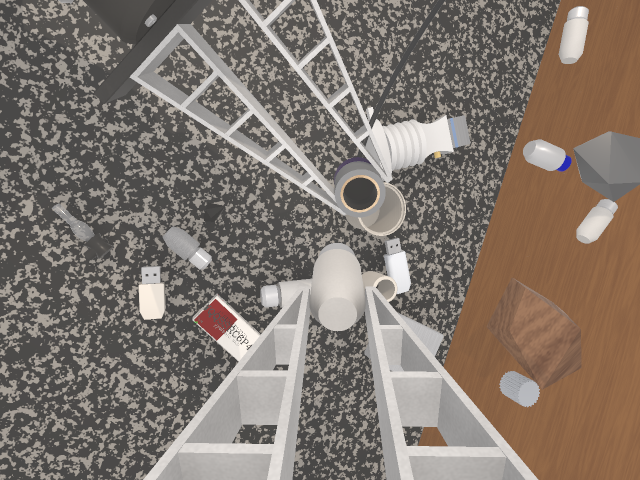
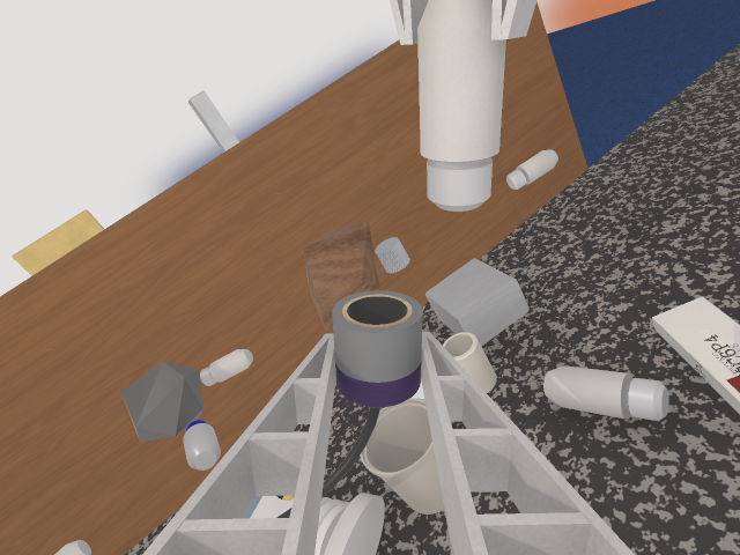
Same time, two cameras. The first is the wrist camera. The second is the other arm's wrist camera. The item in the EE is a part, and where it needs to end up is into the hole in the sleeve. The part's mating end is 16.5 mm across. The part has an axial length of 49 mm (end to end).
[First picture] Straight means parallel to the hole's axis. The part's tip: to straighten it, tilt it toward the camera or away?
Toward, by 7°.

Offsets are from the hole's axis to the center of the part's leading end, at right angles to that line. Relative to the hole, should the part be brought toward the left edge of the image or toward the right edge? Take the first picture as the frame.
It should be brought toward the right edge.

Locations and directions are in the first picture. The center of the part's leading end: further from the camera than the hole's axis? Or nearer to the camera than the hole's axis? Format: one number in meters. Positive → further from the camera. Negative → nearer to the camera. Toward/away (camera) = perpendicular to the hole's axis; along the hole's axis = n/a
0.0188

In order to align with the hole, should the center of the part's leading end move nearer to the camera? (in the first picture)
Yes

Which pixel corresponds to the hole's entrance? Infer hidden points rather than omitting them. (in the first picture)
(360, 194)

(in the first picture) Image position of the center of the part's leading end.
(336, 258)

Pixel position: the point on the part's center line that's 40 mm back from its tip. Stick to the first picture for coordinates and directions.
(337, 301)

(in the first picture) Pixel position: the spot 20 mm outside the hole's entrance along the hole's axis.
(363, 209)

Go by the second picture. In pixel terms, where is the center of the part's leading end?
(458, 203)

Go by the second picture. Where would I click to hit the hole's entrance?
(377, 309)

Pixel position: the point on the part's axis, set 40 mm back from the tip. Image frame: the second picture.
(461, 34)

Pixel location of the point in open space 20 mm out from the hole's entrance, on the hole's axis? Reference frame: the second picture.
(376, 240)

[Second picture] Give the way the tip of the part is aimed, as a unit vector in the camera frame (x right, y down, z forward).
[0.08, 0.87, 0.49]

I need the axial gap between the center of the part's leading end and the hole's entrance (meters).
0.0271 m

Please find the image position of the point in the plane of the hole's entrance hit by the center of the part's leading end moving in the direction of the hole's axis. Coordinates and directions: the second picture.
(453, 294)

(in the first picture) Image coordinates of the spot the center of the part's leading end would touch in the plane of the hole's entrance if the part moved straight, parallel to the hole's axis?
(335, 232)
